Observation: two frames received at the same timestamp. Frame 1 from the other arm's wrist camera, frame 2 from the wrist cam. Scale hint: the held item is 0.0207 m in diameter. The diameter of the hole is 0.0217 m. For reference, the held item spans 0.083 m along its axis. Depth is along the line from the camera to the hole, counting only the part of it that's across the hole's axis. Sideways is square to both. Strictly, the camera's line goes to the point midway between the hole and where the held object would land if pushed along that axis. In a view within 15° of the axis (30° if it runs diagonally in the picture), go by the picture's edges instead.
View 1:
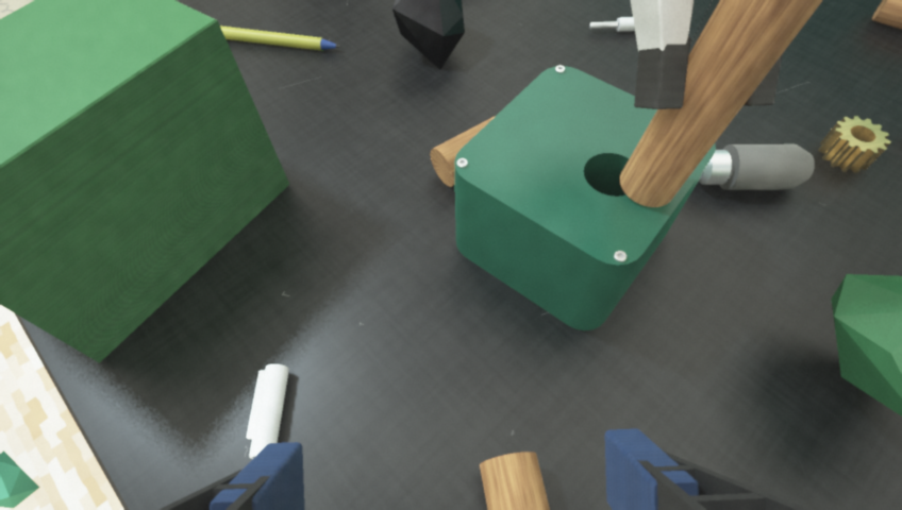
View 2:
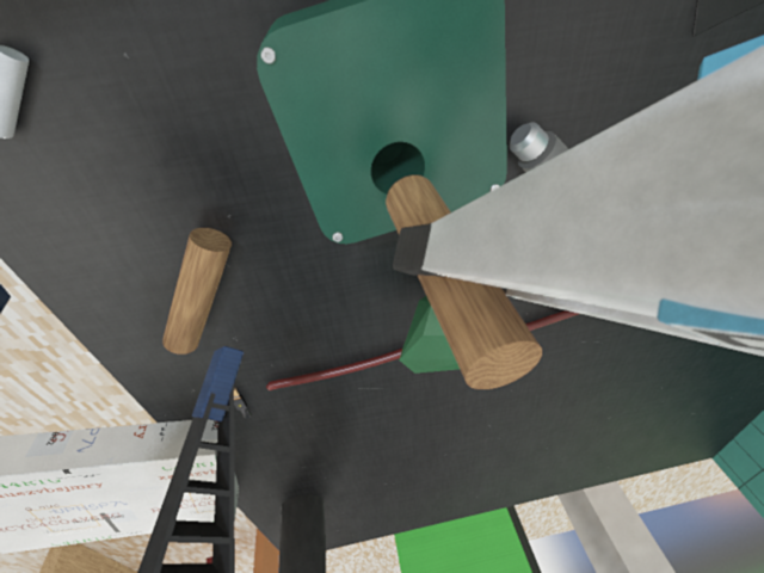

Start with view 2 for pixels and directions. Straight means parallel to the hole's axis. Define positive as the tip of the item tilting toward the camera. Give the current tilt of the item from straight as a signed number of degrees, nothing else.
6.0
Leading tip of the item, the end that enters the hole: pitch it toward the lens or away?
Away
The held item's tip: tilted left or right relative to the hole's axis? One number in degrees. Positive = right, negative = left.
-0.9
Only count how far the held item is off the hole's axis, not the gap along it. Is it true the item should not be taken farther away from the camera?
Yes
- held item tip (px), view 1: (647, 184)
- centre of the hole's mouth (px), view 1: (612, 173)
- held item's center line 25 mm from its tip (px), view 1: (678, 137)
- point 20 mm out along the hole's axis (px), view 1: (626, 135)
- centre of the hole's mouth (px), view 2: (398, 169)
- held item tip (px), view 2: (410, 198)
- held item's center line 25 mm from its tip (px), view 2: (430, 234)
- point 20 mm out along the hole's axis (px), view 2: (409, 192)
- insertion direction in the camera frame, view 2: [-0.17, -0.63, 0.76]
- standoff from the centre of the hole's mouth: 1 mm
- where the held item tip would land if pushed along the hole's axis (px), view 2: (409, 197)
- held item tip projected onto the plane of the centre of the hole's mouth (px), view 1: (646, 186)
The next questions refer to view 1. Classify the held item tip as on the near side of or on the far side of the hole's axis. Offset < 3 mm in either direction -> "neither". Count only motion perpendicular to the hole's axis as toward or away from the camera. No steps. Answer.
neither
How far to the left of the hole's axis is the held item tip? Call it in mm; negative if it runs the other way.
-13
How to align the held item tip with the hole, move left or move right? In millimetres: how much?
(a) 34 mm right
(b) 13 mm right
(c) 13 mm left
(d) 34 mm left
c
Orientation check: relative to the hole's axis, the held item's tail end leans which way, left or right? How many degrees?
6.0° right
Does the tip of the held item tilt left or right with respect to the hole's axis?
left
